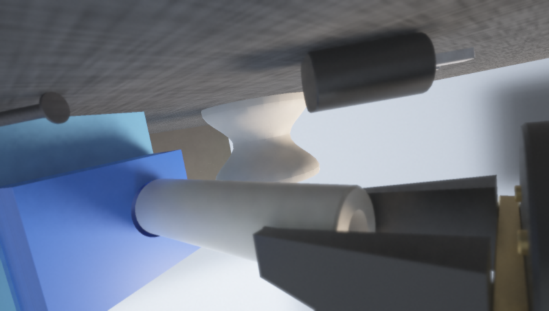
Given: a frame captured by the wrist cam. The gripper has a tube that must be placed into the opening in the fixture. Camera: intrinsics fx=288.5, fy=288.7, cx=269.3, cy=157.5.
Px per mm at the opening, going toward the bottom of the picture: 1.6
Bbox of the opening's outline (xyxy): [131, 180, 178, 237]
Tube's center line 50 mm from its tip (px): [212, 213]
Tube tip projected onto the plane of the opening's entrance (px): [157, 206]
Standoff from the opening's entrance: 4.6 mm
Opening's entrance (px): [156, 208]

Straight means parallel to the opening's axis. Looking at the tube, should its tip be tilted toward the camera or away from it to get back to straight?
toward

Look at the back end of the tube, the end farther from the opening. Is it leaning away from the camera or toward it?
Toward it

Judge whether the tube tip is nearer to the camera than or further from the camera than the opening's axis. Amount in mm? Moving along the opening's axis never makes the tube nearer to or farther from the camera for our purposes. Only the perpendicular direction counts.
Further, 1.0 mm
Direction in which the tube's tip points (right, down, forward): [-0.77, 0.03, 0.64]

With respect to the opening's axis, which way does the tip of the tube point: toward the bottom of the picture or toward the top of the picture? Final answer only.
Up

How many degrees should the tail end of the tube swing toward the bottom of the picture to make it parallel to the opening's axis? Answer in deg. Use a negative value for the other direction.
-5
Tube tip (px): [162, 206]
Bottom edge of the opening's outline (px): [154, 237]
